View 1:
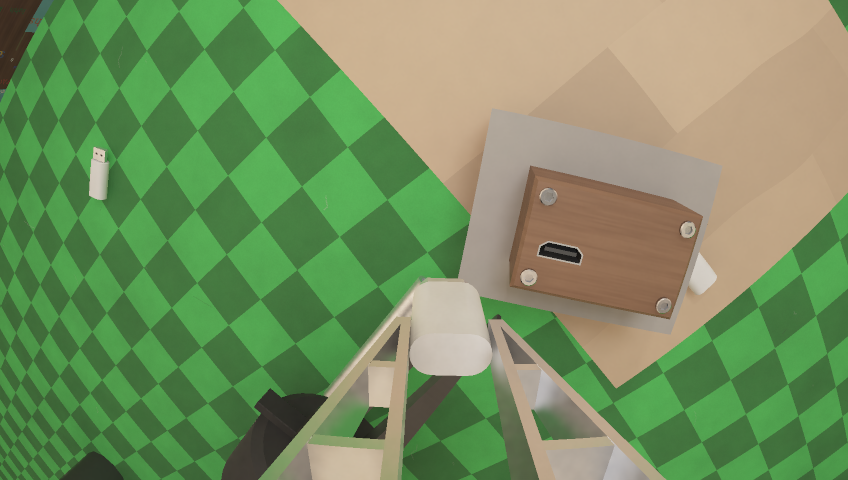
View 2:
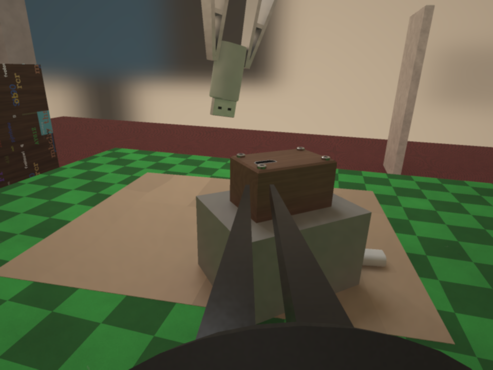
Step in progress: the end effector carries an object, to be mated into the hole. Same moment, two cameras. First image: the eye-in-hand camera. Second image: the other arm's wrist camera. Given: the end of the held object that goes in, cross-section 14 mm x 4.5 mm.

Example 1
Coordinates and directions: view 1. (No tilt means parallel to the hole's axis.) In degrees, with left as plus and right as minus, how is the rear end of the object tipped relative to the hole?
-9°
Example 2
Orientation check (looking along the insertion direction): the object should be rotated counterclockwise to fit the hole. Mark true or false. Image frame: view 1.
False
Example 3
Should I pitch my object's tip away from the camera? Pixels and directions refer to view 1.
Yes.
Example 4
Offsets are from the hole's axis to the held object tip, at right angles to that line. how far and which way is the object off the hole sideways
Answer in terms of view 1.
34.9 mm left
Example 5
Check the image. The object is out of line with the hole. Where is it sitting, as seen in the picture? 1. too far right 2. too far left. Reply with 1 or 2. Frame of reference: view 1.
2
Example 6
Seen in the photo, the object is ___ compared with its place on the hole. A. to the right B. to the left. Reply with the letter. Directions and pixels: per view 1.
B
